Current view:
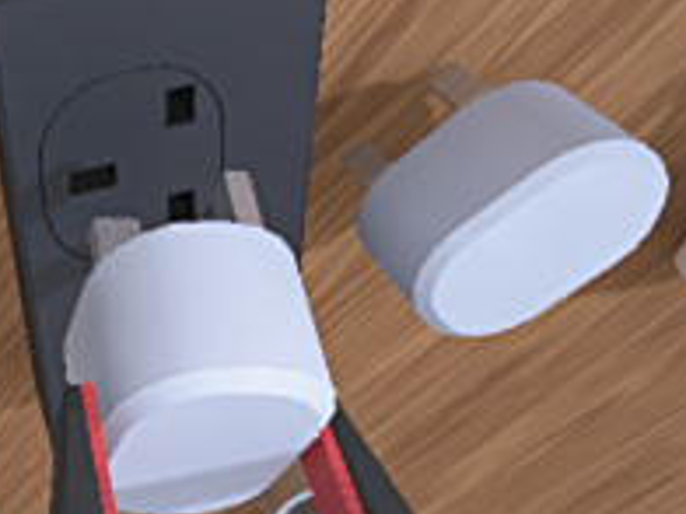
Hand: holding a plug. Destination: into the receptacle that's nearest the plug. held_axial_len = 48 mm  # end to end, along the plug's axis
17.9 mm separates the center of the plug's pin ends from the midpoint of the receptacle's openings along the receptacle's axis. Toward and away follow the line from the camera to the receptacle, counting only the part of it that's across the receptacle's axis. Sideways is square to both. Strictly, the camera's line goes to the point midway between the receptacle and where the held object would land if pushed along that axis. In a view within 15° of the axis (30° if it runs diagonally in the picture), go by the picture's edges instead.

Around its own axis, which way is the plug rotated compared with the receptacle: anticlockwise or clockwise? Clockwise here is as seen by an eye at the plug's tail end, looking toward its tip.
clockwise
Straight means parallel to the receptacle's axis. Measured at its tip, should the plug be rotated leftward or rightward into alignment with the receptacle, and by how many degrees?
Leftward, 11.8°
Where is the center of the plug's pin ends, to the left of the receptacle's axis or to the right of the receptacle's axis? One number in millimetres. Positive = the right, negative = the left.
-0.9
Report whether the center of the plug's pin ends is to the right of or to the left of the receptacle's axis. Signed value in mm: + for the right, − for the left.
-0.9
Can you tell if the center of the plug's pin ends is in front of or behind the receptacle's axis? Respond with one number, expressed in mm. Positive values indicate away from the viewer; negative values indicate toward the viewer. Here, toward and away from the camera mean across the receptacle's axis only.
0.8
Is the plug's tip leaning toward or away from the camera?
It's leaning toward the camera.
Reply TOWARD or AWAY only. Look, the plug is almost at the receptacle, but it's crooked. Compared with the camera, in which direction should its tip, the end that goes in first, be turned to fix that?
AWAY
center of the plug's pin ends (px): [154, 225]
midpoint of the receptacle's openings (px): [131, 171]
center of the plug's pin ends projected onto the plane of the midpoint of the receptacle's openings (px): [129, 177]
